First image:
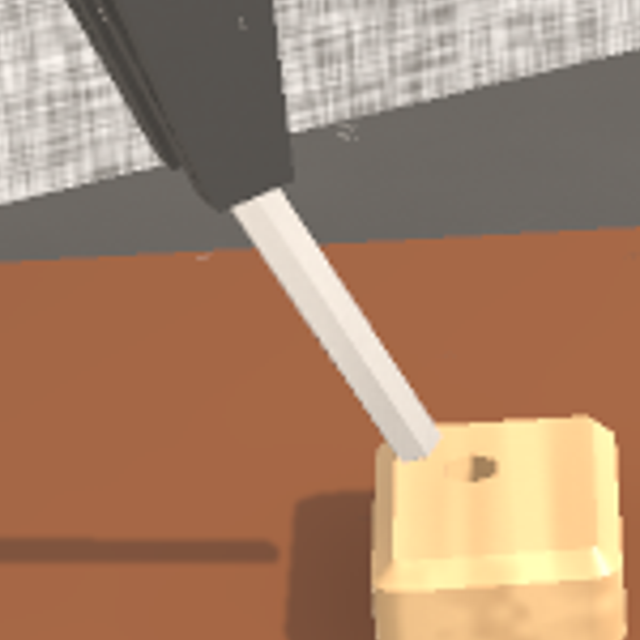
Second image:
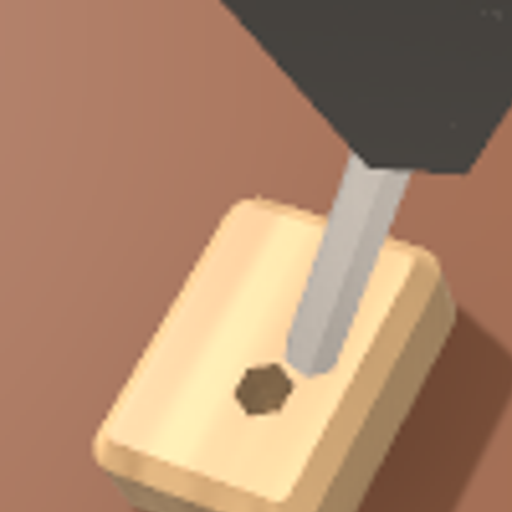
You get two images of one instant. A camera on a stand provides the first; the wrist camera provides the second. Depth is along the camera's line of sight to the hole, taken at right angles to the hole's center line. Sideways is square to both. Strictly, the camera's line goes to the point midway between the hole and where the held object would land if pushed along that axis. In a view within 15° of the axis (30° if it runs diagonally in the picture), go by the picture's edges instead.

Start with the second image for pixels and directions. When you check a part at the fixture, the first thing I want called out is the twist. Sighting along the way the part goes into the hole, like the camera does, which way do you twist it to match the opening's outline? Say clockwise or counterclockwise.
clockwise
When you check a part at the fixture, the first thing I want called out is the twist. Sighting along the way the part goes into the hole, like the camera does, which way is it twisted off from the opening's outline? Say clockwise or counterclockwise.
counterclockwise
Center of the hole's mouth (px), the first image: (471, 468)
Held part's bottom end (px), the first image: (418, 445)
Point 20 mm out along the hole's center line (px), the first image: (453, 243)
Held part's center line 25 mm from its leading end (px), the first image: (274, 227)
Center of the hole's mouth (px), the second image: (263, 389)
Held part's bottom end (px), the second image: (309, 355)
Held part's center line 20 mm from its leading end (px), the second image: (368, 195)
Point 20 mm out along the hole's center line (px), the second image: (184, 250)
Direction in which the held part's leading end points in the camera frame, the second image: [-0.29, 0.53, 0.80]
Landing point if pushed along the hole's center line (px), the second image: (321, 379)
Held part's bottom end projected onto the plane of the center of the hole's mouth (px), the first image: (422, 485)
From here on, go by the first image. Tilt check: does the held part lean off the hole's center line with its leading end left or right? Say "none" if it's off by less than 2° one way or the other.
Right
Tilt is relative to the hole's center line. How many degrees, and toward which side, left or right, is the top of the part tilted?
22 degrees, left
